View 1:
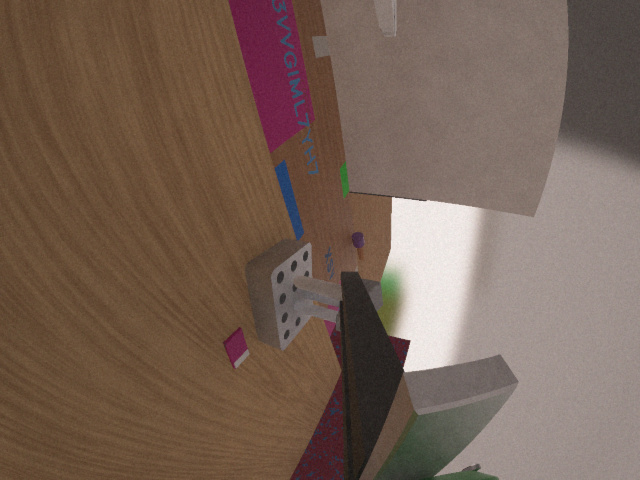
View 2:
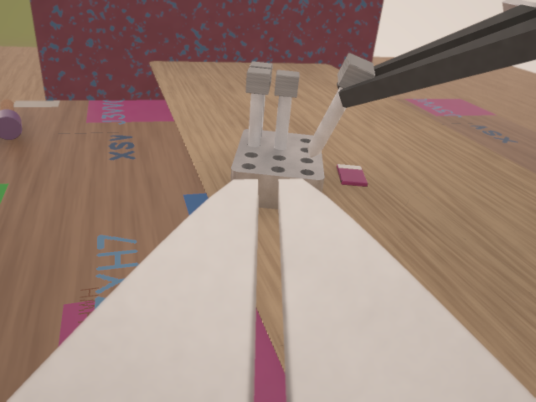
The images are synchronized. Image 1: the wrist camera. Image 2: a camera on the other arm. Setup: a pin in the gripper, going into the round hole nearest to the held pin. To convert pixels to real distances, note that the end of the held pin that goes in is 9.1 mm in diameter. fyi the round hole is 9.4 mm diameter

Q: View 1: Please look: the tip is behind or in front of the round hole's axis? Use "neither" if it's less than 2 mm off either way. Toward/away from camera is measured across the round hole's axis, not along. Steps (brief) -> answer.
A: View 1: tip at (294, 280), round hole at (280, 277)
View 2: tip at (310, 156), round hole at (307, 172)
Let g be the gap along the axis, d the offset away from view 1's camera, and s the offset downward in view 1
s ≈ -0.8 mm
In view 1 it looks 9.9 mm out along the axis: 0.86 g + 0.51 d = 9.9
In view 2 it looks 0.6 mm across the axis (right is positive): -0.85 d + 0.53 s = 0.6
Solving: g = 12.2 mm, d = -1.2 mm
So: neither
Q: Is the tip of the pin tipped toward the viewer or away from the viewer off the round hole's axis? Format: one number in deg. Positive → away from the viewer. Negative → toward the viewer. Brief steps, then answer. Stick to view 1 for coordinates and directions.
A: If it were straight, the pin would be seen about 63° from end-on
It's seen about 42° from end-on
Its tail end leans 63 - 42 = 21° toward the viewer, so its tip points away from the viewer
So: 21
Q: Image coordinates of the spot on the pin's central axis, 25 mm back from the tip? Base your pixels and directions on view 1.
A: (319, 286)
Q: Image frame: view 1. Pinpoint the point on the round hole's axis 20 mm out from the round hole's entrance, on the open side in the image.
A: (304, 283)
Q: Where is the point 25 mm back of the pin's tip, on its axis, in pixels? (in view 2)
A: (327, 124)
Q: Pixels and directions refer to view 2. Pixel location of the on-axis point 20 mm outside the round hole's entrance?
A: (311, 143)
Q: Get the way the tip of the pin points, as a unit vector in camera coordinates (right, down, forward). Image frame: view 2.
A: [-0.36, 0.69, 0.63]
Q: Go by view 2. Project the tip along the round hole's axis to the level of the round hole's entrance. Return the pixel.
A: (308, 173)
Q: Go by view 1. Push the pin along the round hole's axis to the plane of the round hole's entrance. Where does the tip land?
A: (279, 276)
